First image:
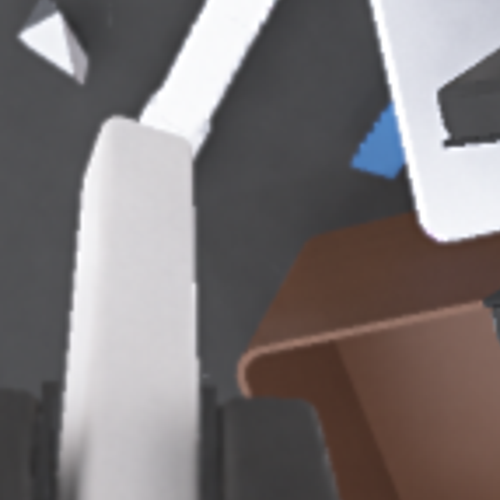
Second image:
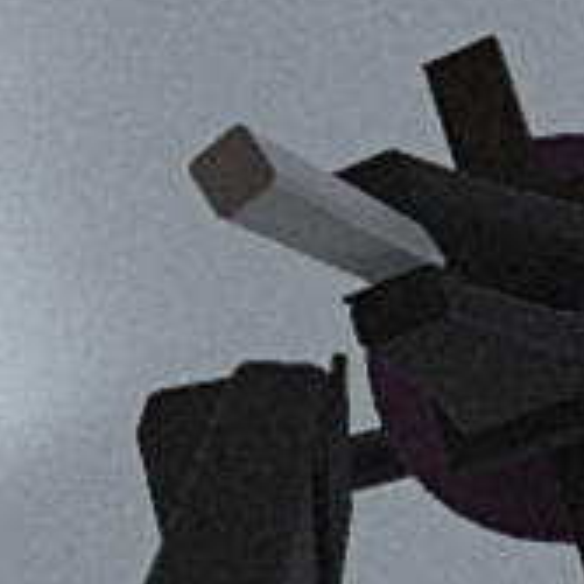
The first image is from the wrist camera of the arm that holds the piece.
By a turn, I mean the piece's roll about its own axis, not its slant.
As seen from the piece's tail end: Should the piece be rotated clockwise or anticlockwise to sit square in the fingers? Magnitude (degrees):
16.4 degrees anticlockwise
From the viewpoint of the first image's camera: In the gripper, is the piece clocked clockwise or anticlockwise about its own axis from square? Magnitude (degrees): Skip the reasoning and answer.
16.4 degrees clockwise
